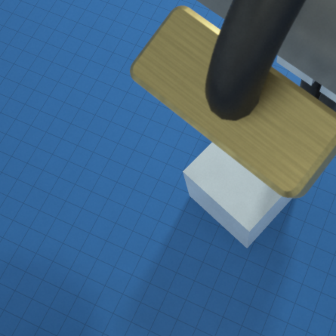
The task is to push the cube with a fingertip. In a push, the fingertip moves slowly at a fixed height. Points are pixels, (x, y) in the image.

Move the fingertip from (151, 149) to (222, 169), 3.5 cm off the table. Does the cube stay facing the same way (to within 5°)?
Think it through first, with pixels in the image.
In the image, it goes mostly right.
The center of mass is at (244, 182). Projected to the push's height, it's at (245, 176).
The push's line passes through the center of mass.
Pushing right, through the center of mass, slides it with almost no turn.
Answer: Yes
